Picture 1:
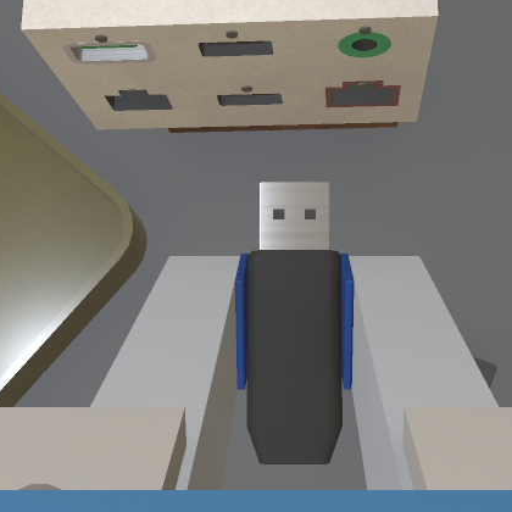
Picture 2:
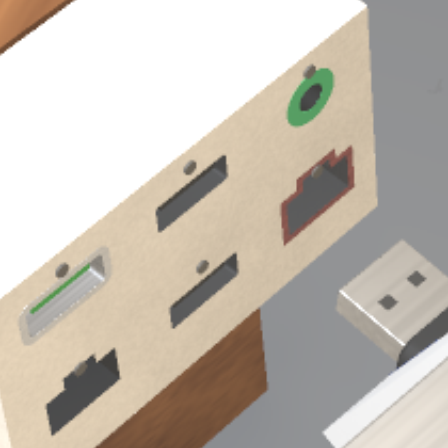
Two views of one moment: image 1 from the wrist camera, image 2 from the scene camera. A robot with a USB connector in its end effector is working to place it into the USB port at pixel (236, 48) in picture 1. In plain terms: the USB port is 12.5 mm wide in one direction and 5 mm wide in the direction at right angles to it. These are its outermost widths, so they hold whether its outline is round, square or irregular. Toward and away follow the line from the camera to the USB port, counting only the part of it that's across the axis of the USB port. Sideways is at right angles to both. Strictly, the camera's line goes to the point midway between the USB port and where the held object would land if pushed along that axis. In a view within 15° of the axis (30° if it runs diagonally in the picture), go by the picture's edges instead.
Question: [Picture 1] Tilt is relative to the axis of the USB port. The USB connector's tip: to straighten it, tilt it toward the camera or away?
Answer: Away, by 7°.
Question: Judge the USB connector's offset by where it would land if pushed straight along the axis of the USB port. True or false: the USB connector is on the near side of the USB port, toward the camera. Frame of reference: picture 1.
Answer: False
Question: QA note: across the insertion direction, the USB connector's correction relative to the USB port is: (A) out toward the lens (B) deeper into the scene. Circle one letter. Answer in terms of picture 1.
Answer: A
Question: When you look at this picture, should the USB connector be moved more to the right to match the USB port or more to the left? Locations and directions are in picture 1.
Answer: left
